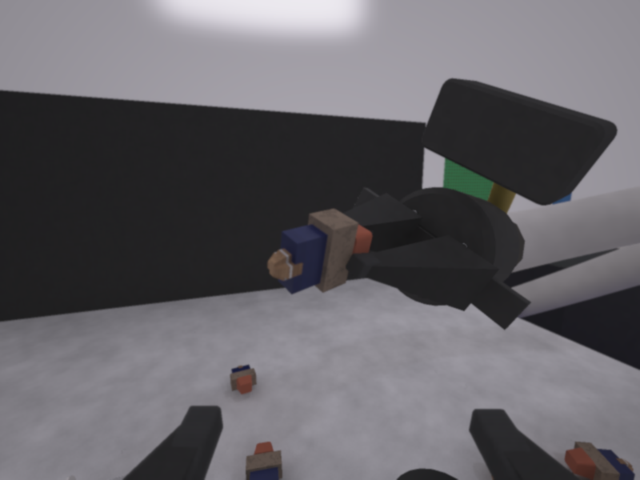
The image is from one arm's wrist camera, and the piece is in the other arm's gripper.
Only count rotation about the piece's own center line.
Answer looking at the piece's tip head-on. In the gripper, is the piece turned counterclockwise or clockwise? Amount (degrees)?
Counterclockwise, 8°
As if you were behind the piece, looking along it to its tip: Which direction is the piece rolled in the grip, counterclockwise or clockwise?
Clockwise
